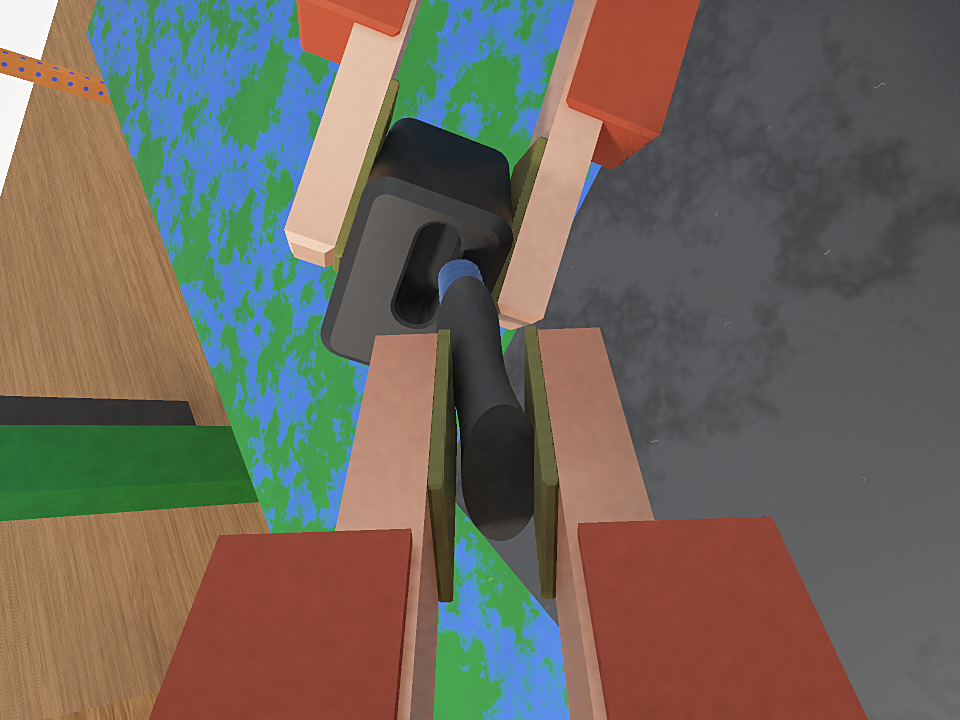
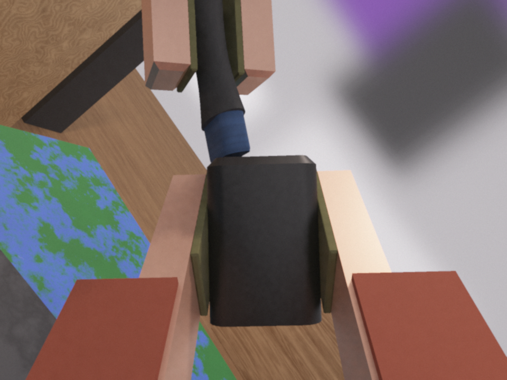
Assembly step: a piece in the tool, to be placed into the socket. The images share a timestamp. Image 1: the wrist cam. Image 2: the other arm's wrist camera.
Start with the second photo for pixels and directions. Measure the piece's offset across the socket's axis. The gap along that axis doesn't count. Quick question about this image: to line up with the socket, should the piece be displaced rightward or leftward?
It should be displaced rightward.
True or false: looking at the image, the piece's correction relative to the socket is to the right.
True
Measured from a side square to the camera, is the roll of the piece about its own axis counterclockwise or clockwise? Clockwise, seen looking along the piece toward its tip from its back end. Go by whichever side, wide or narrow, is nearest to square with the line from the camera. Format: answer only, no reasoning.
Counterclockwise
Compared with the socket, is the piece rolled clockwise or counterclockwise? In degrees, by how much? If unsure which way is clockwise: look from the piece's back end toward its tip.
Counterclockwise, 23°
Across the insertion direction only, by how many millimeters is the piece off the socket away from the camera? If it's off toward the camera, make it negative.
+3.0 mm
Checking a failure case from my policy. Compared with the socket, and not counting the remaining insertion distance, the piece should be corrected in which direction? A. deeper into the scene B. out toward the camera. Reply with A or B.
B
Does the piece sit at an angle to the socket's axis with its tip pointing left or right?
Right
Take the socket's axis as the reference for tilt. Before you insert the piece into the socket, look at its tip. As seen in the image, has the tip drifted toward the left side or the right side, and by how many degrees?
The right side, 10 degrees
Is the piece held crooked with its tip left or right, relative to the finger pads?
Right
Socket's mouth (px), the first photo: [426, 277]
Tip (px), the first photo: [460, 307]
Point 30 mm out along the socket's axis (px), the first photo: [410, 371]
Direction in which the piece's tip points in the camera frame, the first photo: [-0.15, -0.57, 0.81]
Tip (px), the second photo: [229, 158]
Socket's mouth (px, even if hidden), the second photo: [256, 162]
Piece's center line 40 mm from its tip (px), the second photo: [202, 20]
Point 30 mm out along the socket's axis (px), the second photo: [253, 53]
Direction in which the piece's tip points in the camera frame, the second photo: [0.20, 0.98, -0.04]
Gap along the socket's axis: 0.0016 m
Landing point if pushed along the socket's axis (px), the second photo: [229, 163]
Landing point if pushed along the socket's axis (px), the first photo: [460, 303]
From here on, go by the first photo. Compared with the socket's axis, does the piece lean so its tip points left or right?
Left
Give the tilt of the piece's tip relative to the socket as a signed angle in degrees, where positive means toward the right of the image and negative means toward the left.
-10°
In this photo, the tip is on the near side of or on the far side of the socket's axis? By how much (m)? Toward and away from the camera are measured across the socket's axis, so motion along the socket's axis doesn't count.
Far side, 0.0043 m
